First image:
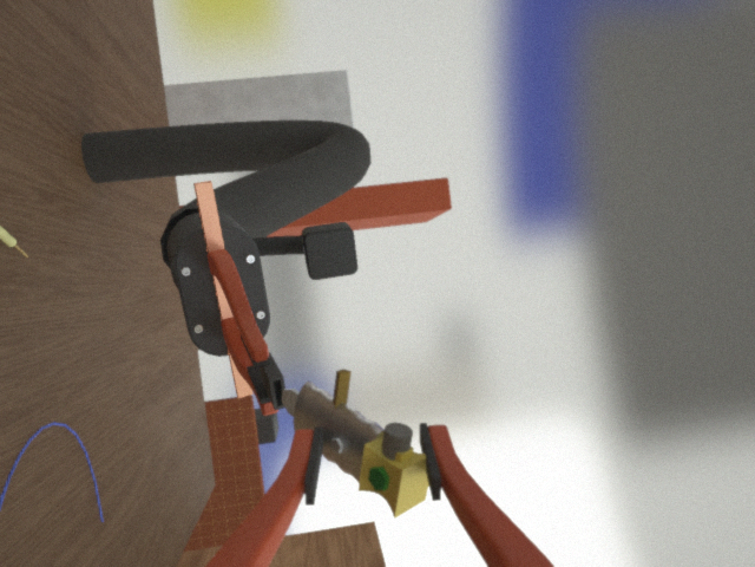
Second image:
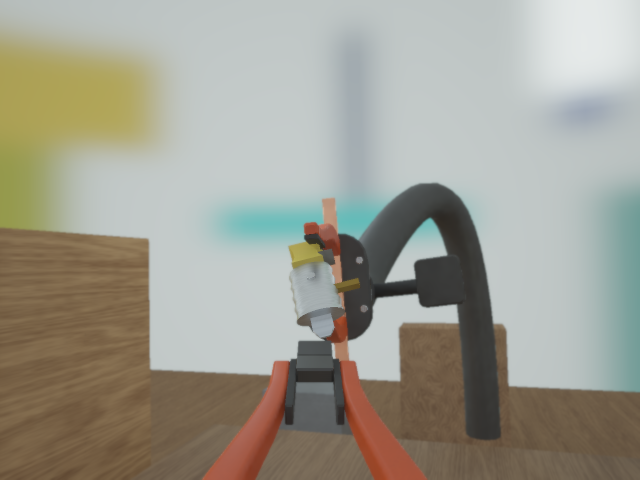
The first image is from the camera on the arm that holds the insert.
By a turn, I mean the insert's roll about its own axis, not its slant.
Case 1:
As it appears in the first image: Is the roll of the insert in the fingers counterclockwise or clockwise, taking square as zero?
clockwise
